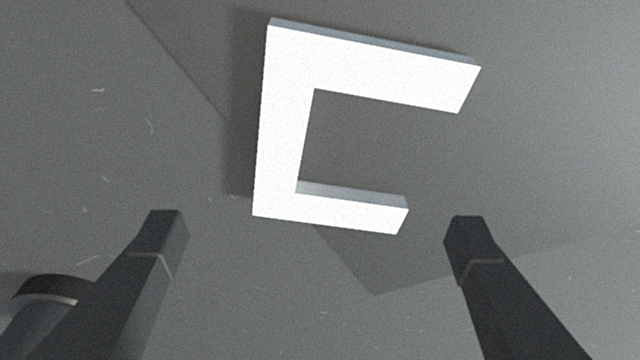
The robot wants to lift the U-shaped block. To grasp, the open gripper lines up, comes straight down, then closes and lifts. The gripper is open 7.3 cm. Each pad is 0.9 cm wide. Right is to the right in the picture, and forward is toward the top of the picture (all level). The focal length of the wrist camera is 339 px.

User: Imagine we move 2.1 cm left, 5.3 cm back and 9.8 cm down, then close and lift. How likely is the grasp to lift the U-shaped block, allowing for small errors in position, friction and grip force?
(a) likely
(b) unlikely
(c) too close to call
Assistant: a
